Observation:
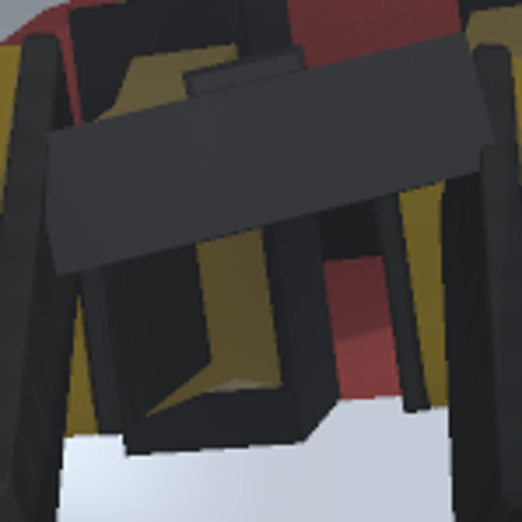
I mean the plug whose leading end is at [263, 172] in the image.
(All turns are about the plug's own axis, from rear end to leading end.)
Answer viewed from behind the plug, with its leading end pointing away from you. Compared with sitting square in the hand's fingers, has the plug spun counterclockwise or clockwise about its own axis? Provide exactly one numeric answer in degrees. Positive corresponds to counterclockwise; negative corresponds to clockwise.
15

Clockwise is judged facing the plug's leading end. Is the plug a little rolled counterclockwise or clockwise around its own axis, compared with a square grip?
Clockwise
